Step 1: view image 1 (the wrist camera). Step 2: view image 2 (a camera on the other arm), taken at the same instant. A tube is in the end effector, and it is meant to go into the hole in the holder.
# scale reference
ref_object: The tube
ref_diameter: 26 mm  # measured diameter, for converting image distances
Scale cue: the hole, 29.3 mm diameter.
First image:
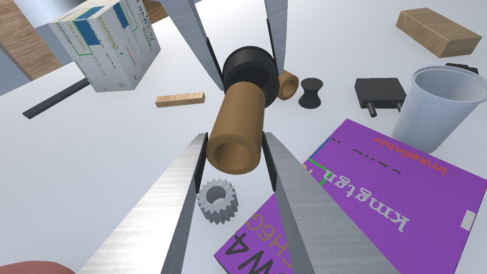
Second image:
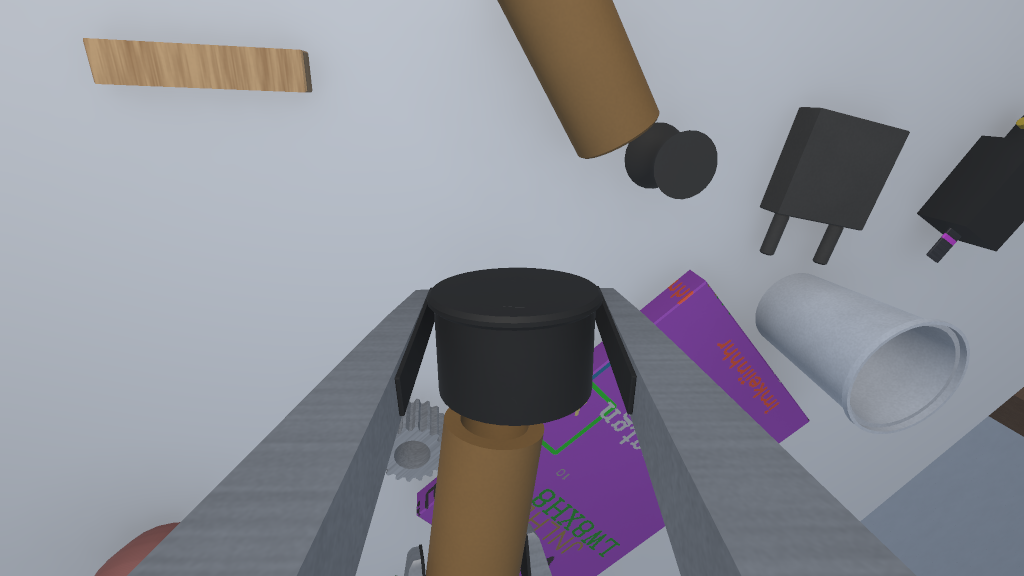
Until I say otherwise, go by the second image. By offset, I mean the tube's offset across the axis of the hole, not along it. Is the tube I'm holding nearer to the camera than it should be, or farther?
It's farther than it should be.
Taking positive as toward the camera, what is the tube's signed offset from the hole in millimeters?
-0.9 mm
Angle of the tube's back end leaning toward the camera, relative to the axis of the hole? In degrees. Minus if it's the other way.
3.1
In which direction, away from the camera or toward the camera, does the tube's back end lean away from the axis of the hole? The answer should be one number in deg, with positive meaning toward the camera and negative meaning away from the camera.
3.1
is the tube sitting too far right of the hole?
no
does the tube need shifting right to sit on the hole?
yes
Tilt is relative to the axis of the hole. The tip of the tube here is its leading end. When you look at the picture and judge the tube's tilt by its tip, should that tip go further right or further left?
The tip should go further left.
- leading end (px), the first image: (245, 100)
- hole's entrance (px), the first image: (251, 88)
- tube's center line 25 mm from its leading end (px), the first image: (239, 123)
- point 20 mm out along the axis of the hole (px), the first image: (253, 104)
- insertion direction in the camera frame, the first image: [-0.04, -0.64, 0.76]
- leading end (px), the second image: (494, 421)
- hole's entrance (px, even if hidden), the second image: (515, 383)
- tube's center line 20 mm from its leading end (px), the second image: (484, 488)
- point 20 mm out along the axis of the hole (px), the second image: (515, 451)
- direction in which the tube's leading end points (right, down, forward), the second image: [0.14, -0.96, -0.23]
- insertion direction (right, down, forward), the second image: [-0.01, -0.96, -0.29]
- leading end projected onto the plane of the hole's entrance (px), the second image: (493, 381)
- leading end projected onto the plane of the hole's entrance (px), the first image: (244, 91)
